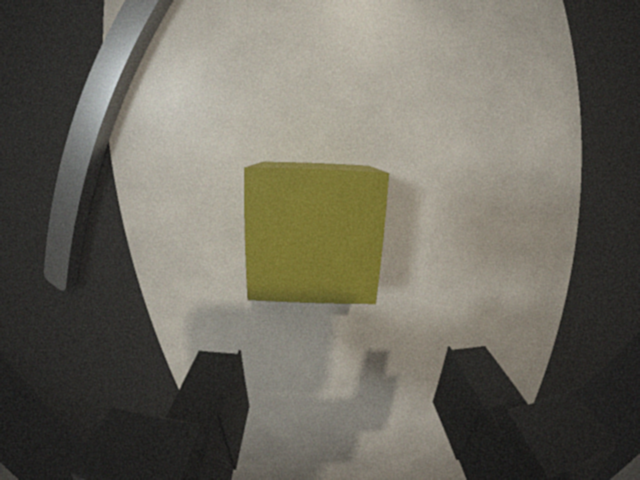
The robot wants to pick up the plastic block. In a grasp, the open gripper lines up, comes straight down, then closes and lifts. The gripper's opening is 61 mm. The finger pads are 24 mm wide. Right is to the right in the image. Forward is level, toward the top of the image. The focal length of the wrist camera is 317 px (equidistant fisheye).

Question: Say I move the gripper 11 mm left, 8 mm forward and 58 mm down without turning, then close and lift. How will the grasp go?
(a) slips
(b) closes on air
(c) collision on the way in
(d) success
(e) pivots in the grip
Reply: d

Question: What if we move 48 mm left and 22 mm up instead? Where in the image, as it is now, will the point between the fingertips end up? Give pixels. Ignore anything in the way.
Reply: (171, 426)

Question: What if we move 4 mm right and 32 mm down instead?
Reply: (348, 327)

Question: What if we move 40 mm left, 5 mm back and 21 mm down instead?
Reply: (231, 352)
